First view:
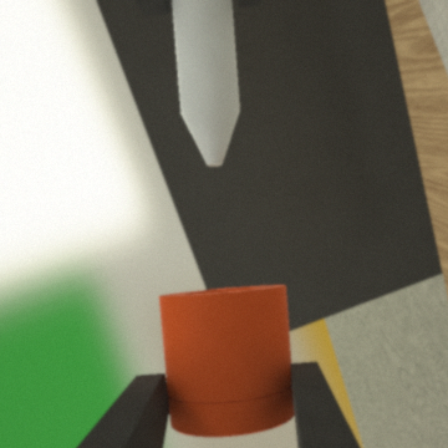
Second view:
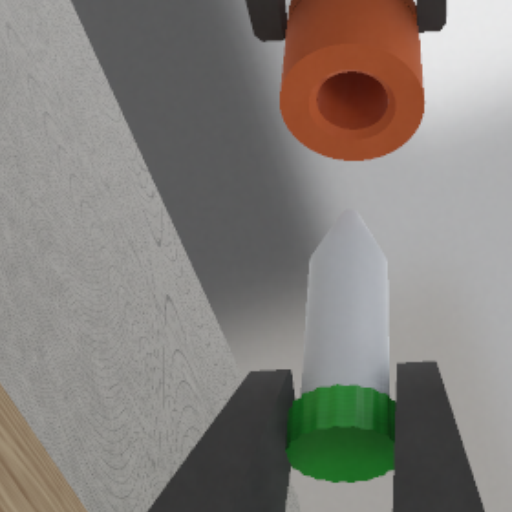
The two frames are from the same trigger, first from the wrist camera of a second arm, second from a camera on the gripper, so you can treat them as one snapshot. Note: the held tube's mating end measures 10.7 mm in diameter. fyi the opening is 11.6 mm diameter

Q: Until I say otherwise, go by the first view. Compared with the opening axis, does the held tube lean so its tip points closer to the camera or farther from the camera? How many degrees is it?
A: 0°
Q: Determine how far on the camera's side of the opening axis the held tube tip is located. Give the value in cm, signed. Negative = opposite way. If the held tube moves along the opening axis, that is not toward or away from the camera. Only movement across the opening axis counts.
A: -0.14
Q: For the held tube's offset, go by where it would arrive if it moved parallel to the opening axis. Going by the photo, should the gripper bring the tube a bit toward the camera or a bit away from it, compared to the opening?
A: A bit toward the camera, 1.4 mm.
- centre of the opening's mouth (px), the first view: [222, 290]
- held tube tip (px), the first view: [214, 164]
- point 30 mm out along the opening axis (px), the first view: [208, 125]
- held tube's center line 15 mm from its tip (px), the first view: [208, 82]
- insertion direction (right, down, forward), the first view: [0.08, 1.00, 0.06]
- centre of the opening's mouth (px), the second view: [352, 106]
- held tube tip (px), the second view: [349, 215]
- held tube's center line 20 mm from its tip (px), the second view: [347, 326]
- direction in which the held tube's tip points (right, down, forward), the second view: [-0.03, -0.77, 0.64]
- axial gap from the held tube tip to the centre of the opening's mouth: 2.32 cm
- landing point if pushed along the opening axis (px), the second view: [351, 113]
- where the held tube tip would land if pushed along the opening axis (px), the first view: [225, 290]
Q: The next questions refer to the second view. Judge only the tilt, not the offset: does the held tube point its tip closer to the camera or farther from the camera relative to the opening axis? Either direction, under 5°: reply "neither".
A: neither
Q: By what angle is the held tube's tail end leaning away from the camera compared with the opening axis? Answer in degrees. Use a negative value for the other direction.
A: 0
